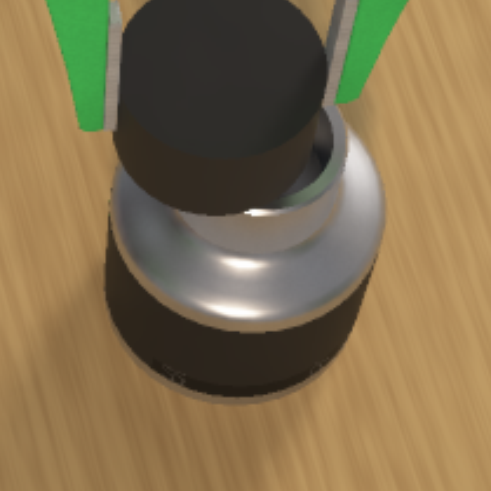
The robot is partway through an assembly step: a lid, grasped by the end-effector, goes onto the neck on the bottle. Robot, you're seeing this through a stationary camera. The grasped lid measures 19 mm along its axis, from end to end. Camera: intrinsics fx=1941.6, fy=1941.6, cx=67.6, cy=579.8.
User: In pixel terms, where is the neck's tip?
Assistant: (261, 136)
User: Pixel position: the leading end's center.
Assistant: (212, 128)
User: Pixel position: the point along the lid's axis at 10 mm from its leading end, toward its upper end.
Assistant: (217, 96)
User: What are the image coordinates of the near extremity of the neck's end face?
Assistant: (249, 208)
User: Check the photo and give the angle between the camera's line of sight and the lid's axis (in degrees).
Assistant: 33
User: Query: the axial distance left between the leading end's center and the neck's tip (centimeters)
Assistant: 0.22
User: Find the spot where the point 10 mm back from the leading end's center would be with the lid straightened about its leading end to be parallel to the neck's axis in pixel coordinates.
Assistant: (217, 96)
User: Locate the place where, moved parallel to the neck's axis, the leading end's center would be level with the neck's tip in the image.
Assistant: (211, 135)
